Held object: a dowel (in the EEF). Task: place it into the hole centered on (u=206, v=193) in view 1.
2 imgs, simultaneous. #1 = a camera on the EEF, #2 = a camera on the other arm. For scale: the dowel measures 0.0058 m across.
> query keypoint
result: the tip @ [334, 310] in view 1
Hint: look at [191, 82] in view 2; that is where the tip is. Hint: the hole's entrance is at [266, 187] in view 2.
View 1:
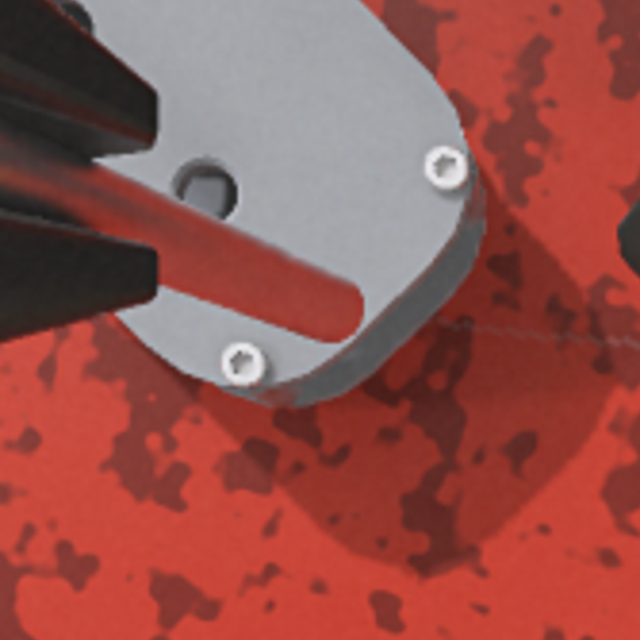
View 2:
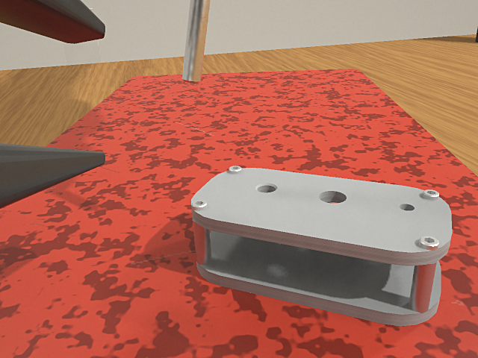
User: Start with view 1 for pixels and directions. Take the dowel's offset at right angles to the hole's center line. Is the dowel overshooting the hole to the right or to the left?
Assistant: right
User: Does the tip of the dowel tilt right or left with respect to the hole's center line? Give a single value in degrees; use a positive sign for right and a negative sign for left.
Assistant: 12
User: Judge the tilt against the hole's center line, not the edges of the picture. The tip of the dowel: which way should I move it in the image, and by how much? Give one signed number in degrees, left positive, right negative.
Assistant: 12°
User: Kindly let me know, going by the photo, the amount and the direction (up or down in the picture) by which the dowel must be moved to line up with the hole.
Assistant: Up, 16 mm
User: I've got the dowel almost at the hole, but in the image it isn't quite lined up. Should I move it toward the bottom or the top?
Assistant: top
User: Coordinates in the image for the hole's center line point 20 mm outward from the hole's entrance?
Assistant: [158, 149]
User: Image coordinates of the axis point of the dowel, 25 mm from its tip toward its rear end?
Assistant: [208, 258]
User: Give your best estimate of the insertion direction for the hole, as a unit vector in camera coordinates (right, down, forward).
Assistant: [-0.06, 0.00, 1.00]
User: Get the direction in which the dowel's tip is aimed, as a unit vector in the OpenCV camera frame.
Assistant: [0.14, 0.01, 0.99]
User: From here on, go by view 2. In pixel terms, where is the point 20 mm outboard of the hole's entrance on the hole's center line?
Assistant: [265, 128]
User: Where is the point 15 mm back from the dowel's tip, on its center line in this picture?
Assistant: [196, 31]
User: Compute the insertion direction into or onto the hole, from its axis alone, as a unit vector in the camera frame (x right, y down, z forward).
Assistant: [0.04, 0.91, 0.42]
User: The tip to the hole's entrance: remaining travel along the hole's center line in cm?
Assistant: 3.4 cm
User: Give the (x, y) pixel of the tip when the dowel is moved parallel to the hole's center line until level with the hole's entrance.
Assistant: [199, 180]
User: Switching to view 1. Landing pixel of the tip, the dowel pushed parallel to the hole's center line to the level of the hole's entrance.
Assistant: [384, 355]
